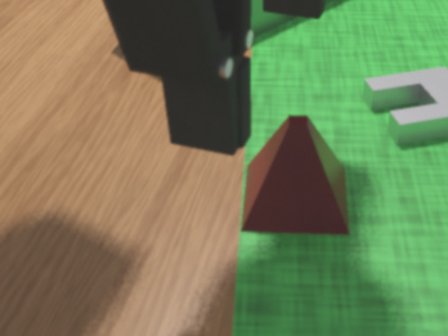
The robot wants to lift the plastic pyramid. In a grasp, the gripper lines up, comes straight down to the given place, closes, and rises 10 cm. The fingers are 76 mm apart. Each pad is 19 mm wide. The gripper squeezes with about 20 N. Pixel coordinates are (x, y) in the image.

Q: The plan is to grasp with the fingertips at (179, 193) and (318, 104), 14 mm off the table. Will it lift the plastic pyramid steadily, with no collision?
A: No.
